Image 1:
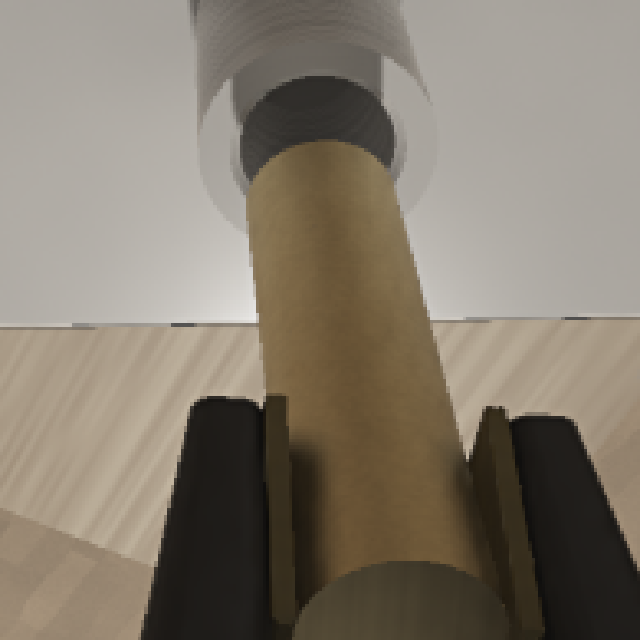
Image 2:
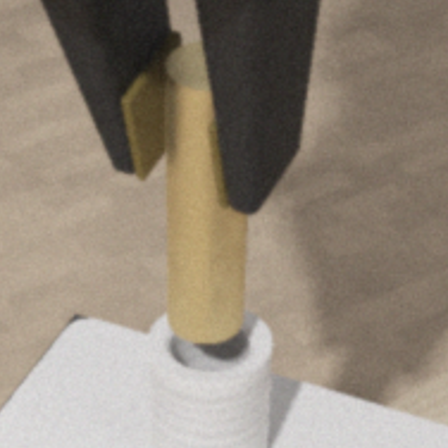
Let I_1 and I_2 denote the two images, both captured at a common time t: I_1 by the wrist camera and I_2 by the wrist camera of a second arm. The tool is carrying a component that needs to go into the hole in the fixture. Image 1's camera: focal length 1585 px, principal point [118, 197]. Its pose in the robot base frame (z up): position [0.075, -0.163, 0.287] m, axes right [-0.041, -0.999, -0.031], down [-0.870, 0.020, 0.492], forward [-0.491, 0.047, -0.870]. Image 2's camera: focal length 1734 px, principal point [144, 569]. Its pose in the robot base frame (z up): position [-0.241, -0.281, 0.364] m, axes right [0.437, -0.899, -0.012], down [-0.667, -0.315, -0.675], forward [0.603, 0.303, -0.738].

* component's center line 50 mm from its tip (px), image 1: [389, 578]
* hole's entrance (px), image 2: [210, 341]
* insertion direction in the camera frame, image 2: [0.01, 0.67, 0.74]

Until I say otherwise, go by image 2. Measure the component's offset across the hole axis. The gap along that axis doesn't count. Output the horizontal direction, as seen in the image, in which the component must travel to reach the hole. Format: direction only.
right

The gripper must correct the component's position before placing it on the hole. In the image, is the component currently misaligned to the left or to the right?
To the left
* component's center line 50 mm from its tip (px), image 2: [209, 94]
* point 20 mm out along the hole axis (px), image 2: [211, 258]
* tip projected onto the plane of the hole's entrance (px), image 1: [315, 169]
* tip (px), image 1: [321, 206]

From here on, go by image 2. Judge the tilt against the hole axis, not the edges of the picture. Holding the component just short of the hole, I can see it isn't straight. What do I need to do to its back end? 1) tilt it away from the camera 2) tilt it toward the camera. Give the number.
1
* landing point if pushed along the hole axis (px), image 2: [204, 347]

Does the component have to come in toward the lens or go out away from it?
out

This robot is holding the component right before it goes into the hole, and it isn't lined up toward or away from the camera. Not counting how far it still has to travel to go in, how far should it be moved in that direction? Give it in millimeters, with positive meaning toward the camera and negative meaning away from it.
-1.9 mm
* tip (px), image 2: [205, 317]
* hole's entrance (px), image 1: [317, 150]
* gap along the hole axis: 7.5 mm
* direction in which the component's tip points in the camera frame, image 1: [0.01, -0.52, 0.85]
